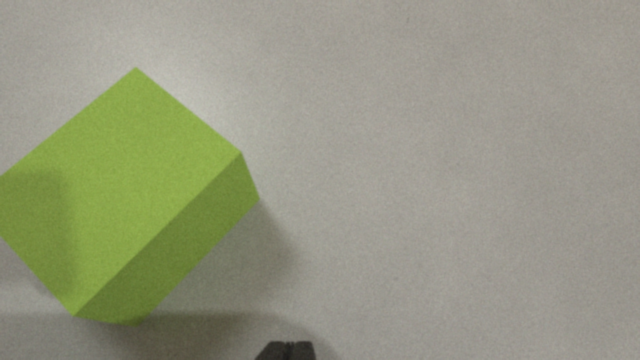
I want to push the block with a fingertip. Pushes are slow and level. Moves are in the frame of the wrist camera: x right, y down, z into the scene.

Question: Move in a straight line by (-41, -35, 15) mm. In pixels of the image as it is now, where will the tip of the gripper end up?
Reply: (169, 229)

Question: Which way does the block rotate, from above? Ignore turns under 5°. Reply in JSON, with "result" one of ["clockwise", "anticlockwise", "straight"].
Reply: {"result": "straight"}
